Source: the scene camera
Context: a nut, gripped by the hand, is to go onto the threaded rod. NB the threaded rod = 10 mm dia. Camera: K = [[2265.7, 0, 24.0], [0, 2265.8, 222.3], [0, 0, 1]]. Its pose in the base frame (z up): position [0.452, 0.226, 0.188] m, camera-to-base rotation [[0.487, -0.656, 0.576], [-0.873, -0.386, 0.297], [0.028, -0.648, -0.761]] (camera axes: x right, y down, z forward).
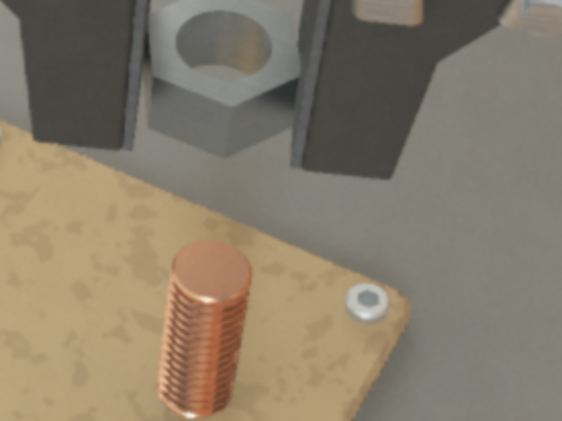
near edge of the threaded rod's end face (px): (207,300)
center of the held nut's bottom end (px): (216,98)
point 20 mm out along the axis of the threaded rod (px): (228,157)
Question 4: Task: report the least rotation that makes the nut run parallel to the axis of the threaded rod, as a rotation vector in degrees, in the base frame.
[0, 0, 0]
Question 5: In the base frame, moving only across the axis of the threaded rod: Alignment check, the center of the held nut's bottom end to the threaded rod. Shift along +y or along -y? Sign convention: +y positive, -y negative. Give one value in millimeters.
-3
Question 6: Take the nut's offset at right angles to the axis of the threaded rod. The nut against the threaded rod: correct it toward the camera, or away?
toward the camera
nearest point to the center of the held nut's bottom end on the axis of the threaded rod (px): (234,110)
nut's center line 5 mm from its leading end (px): (220,67)
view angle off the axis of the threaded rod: 40 deg
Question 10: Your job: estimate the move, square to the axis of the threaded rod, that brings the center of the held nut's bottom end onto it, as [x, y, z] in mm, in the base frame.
[-0.5, -2.5, 0.0]
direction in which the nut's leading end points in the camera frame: [-0.03, 0.65, 0.76]
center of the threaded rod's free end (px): (212,269)
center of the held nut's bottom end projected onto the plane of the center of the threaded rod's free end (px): (195,258)
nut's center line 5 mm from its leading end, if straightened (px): (220,67)
